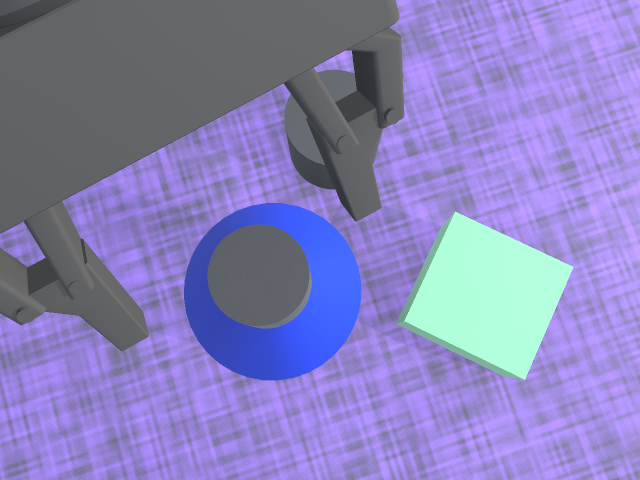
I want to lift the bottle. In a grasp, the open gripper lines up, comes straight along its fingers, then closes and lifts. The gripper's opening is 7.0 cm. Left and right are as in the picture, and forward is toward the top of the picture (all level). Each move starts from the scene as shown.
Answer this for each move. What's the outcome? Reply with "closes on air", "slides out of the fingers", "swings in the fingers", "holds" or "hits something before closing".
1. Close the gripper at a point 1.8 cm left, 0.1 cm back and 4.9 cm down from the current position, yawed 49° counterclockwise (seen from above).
slides out of the fingers
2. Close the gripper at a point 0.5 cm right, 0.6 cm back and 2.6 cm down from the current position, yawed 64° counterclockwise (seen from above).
holds
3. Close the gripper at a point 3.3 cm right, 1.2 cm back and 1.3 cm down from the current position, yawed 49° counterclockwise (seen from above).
holds
